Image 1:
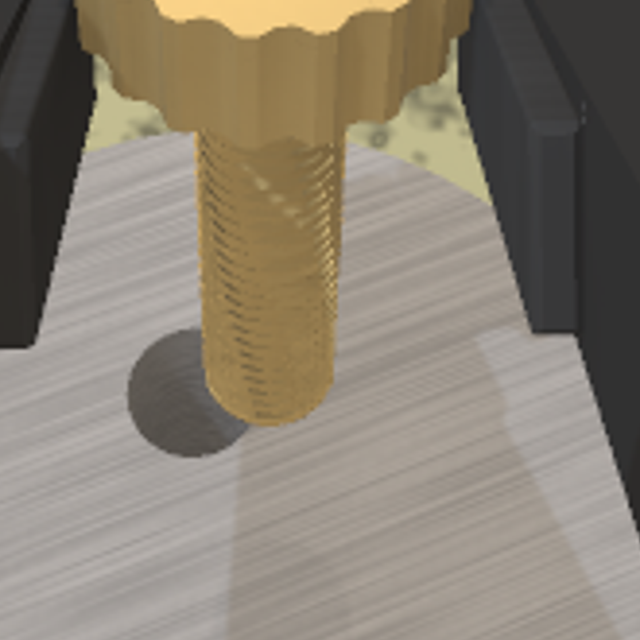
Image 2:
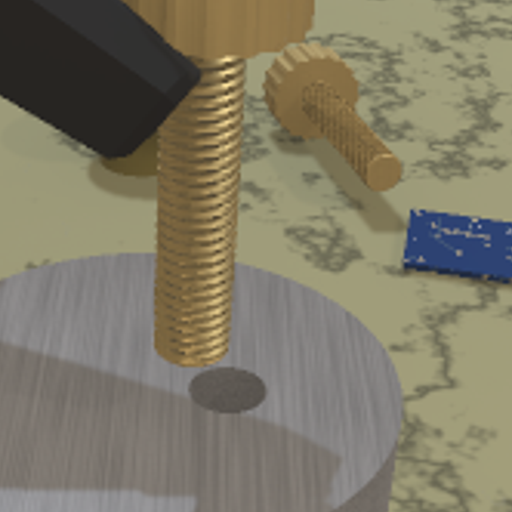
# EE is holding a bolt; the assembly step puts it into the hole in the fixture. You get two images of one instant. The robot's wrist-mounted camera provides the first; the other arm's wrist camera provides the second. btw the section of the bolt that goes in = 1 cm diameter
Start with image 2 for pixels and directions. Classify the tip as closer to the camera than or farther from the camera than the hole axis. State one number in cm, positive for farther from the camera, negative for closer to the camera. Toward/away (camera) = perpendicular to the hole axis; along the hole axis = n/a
-0.5
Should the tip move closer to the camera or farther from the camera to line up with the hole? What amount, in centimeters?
0.5 cm farther
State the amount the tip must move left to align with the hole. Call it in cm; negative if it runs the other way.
-0.5
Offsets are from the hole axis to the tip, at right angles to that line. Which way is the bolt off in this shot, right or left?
It's off to the left.
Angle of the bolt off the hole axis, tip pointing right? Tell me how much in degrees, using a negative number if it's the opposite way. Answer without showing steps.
-1.0
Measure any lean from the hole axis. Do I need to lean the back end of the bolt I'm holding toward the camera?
No.
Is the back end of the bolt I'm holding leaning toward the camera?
Yes.
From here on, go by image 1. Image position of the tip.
[268, 366]
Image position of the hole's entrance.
[194, 391]
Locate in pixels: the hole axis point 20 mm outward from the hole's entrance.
[182, 259]
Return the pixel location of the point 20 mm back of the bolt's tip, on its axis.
[269, 215]
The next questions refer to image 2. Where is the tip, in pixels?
[191, 346]
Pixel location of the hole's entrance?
[227, 389]
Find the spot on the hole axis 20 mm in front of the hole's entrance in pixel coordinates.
[233, 262]
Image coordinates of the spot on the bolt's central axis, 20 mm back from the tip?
[197, 211]
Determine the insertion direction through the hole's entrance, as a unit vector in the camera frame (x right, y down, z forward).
[0.01, 0.80, 0.60]
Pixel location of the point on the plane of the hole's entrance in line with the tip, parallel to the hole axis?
[189, 408]
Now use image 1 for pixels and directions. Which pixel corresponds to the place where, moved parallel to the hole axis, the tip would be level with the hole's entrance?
[270, 428]
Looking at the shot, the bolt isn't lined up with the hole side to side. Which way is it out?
Right
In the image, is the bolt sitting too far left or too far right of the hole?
Right
